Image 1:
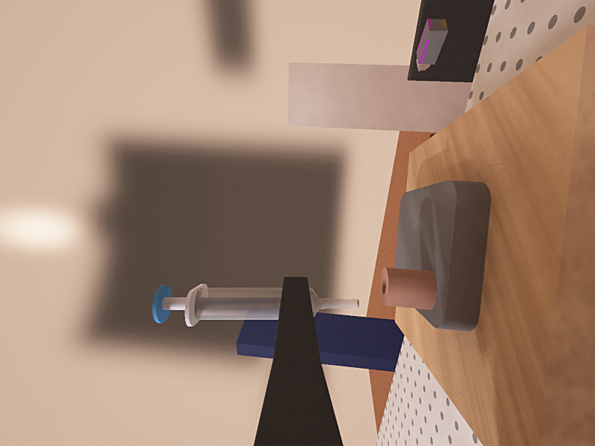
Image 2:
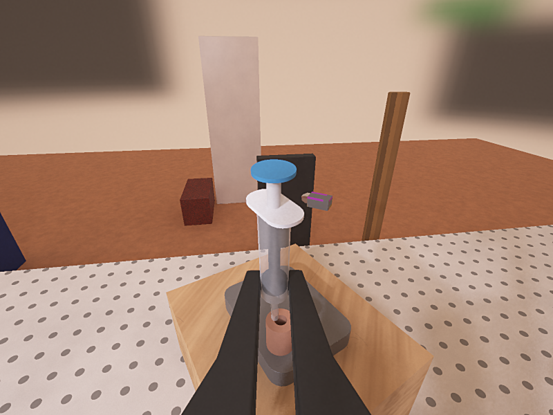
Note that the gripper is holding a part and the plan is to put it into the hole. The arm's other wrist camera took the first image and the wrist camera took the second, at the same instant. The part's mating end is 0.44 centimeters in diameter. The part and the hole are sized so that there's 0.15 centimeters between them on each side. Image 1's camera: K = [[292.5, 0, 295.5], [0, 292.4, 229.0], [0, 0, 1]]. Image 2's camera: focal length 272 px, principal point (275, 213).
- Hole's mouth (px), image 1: (383, 286)
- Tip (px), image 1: (358, 303)
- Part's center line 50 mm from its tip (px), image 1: (243, 303)
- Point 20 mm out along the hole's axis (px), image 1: (339, 282)
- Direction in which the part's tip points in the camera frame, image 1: [1.00, 0.00, 0.01]
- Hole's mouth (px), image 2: (280, 320)
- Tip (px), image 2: (274, 317)
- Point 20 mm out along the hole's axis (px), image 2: (280, 293)
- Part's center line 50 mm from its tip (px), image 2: (274, 245)
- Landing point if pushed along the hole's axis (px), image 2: (274, 332)
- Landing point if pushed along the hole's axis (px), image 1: (385, 306)

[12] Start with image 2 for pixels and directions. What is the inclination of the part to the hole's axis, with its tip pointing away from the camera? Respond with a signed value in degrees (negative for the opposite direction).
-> 7

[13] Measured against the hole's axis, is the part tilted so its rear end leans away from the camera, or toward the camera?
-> Toward

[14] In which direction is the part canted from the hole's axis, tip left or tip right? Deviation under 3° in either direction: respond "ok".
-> ok

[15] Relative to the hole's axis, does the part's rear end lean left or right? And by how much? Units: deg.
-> 0°

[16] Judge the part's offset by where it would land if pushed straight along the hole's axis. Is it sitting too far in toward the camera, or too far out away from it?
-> Too far in toward the camera

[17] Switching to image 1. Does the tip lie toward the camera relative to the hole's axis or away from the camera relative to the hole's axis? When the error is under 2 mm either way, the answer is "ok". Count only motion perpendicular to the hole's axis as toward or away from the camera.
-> Toward

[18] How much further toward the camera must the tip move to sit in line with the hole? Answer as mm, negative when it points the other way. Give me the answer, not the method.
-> -3.5
